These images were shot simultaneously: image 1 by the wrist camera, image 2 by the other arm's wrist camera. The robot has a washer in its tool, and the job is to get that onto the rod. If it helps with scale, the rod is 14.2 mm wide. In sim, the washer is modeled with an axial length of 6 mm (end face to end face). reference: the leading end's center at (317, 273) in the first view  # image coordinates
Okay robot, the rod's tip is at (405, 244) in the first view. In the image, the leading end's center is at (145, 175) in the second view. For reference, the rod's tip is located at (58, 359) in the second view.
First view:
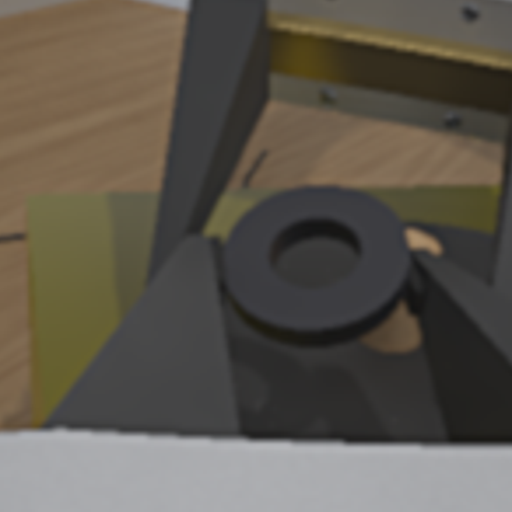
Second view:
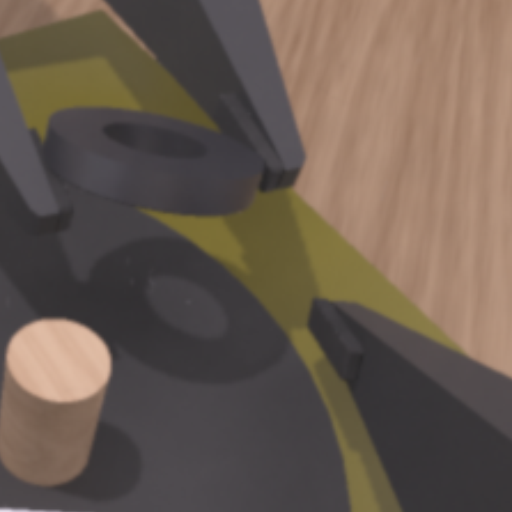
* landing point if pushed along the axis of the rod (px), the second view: (137, 206)
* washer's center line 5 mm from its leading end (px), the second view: (153, 144)
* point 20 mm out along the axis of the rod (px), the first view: (422, 154)
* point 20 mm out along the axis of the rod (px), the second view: (77, 260)

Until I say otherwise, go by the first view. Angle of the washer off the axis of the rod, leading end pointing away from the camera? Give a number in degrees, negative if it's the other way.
+23

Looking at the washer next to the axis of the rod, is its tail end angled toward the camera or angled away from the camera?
toward

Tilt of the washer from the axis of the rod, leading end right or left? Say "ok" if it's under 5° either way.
right

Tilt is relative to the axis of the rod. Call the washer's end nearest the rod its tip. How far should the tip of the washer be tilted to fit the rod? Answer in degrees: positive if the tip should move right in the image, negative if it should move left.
-9°
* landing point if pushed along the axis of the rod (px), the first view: (312, 305)

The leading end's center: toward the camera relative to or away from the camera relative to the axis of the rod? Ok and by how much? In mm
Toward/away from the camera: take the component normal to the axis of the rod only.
toward, 30 mm

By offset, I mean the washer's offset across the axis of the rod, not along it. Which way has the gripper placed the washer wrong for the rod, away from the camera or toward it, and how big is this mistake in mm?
Toward the camera, 30 mm.

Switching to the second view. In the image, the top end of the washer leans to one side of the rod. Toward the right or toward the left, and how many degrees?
Toward the right, 2°
